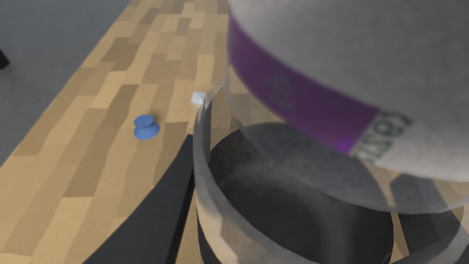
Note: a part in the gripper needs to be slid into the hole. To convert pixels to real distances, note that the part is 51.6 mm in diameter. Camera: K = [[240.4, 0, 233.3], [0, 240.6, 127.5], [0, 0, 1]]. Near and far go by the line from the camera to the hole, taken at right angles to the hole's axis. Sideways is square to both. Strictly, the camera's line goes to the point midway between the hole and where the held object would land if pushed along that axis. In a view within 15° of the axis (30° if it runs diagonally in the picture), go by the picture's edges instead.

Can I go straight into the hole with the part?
Yes. It's lined up and straight, so slide it straight in.
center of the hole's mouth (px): (324, 133)
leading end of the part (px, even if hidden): (343, 100)
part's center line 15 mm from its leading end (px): (380, 33)
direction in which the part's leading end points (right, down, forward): [-0.09, 0.68, 0.73]
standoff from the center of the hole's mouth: 10.4 mm
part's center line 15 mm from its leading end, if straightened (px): (381, 33)
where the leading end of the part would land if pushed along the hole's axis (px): (325, 132)
